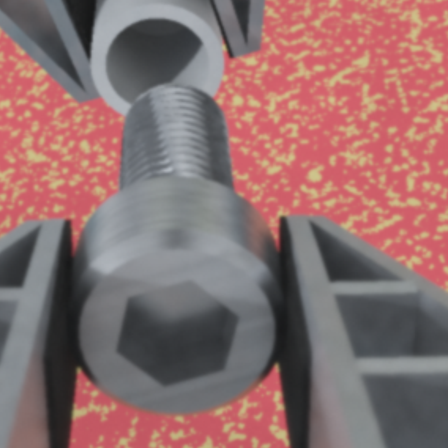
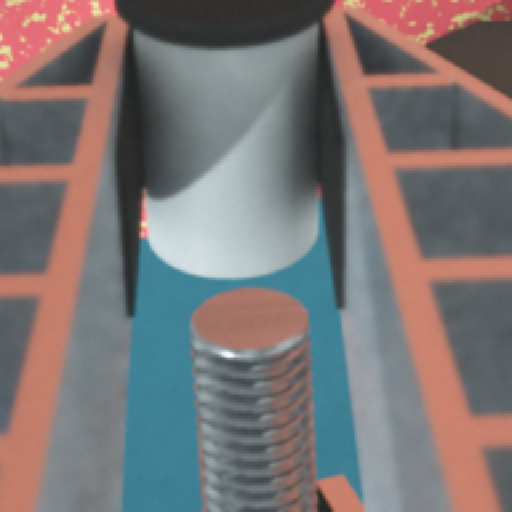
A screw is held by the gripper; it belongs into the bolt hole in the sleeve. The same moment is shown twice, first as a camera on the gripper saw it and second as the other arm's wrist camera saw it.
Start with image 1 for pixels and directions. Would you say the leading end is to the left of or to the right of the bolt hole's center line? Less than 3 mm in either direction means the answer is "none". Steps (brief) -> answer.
Leading end at (175, 130), bolt hole at (157, 65)
Gap along the axis ≈ 12.2 mm
Pushed straight in, it lands at (174, 80)
Its miss has a component of 16.9 px right
Scale that way ≈ 8.47 px/mm
Offset = 16.9 / 8.47 = 2.0 mm
=> none
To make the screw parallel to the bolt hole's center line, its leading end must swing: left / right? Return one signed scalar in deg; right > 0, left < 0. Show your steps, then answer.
Leading end at (175, 130)
30 mm back along its center line: (176, 263)
If it were straight, that would be at (178, 288)
The difference has a component of 1.7 px left
At about 10.95 px/mm, that's 1.7 / 10.95 = 0.2 mm
Its back end leans asin(0.2 / 30) = 0° that way
=> 0
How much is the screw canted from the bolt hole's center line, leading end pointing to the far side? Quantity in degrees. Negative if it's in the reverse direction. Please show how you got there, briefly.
If it were straight, the screw would be seen about 29° from end-on
It's seen about 24° from end-on
Its back end leans 29 - 24 = 5° to the near side, so its leading end points to the far side
=> 5
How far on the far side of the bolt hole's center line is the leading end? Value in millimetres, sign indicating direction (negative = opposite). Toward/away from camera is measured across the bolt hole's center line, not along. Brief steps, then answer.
Image 1: leading end at (175, 130), bolt hole at (157, 65)
Image 2: leading end at (249, 317), bolt hole at (232, 227)
Let g be the gap along the axis, d the offset away from image 1's camera, and s the offset to the right in image 1
s ≈ 2.0 mm
In image 1 it looks 7.1 mm out along the axis: 0.44 g + 0.9 d - 0.01 s = 7.1
In image 2 it looks 8.7 mm out along the axis: 0.83 g - 0.53 d - 0.17 s = 8.7
Solving: g = 12.2 mm, d = 2.0 mm
=> 2.0
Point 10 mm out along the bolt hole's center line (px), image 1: (157, 105)
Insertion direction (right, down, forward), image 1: [-0.04, -0.55, 0.83]
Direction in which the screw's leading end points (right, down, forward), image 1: [-0.03, -0.48, 0.88]
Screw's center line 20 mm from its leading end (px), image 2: (258, 484)
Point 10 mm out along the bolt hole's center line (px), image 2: (236, 315)
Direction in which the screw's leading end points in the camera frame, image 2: [-0.05, -0.93, -0.36]
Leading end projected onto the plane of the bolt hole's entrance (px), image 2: (246, 212)
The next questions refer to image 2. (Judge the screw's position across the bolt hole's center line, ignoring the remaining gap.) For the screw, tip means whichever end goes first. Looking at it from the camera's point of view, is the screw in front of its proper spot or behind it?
behind
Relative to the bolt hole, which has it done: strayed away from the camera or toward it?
away
